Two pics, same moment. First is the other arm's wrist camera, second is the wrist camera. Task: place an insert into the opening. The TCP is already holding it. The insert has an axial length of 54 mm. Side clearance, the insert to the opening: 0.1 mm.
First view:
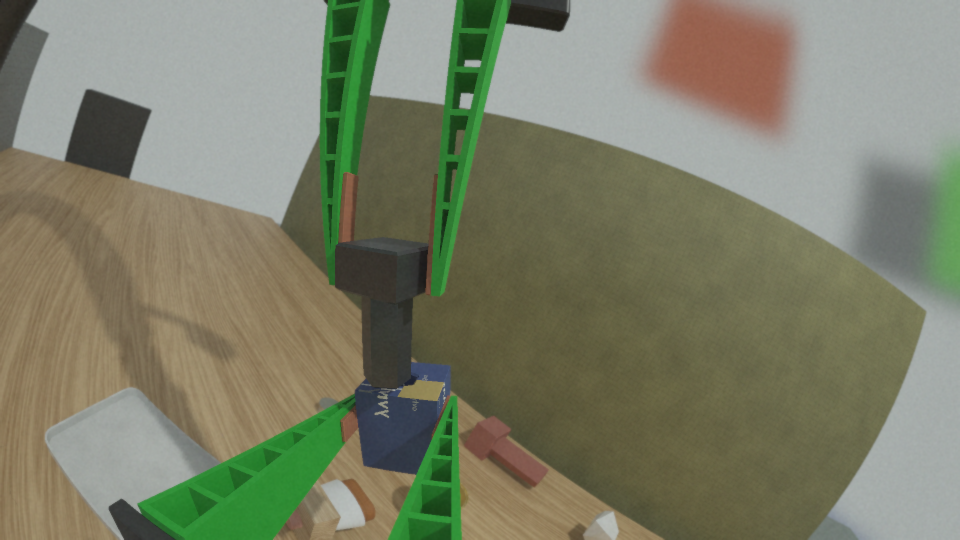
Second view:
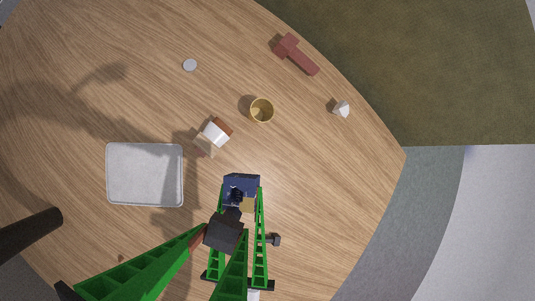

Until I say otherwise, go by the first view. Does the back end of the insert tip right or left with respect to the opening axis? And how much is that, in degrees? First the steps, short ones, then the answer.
Tip at (387, 379)
50 mm back along its center line: (388, 254)
If it were straight, that would be at (385, 252)
The difference has a component of 3.2 px right
At about 2.74 px/mm, that's 3.2 / 2.74 = 1.2 mm
Its back end leans asin(1.2 / 50) = 1° that way, so its tip points left
So: Right, 1 degree

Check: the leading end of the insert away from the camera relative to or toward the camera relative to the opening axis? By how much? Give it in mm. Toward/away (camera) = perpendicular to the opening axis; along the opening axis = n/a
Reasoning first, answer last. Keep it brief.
The first view: tip at (387, 379), opening at (396, 377)
The second view: tip at (233, 213), opening at (234, 196)
Let g be the gap along the axis, d the offset away from the first view's camera, and s the offset to the right in the first view
s ≈ -4.2 mm
In the first view it looks -0.6 mm out along the axis: 0.91 g + 0.41 d + 0.01 s = -0.6
In the second view it looks 13.4 mm across the axis (down is positive): -0.89 d + 0.45 s = 13.4
Solving: g = 7.1 mm, d = -17.2 mm
So: Toward, 17.2 mm

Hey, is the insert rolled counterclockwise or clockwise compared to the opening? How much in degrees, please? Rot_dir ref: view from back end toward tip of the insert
Clockwise, 18 degrees

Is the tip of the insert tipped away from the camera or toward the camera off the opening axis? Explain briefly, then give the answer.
If it were straight, the insert would be seen about 65° from end-on
It's seen about 60° from end-on
Its back end leans 65 - 60 = 5° toward the camera, so its tip points away from the camera
So: Away
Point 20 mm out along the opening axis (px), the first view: (395, 335)
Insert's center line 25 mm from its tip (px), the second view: (228, 223)
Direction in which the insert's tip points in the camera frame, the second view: [0.02, -0.08, 1.00]
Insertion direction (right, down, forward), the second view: [0.07, 0.01, 1.00]
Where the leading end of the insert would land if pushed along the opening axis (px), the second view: (235, 211)
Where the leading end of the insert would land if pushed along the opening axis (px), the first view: (388, 395)
